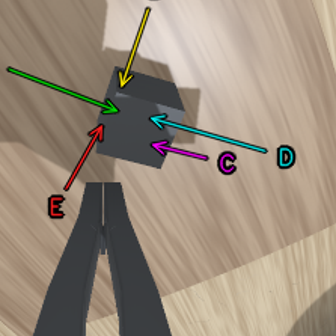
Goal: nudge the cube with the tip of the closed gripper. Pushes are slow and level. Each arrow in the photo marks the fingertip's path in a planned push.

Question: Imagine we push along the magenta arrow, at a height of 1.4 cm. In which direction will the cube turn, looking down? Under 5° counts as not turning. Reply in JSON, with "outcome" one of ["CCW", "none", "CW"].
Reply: {"outcome": "CW"}

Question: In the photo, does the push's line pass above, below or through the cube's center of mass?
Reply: Below it

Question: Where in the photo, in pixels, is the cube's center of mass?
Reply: (137, 116)

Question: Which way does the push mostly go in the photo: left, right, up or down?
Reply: left

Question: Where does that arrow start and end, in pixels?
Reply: From (206, 158) to (153, 145)
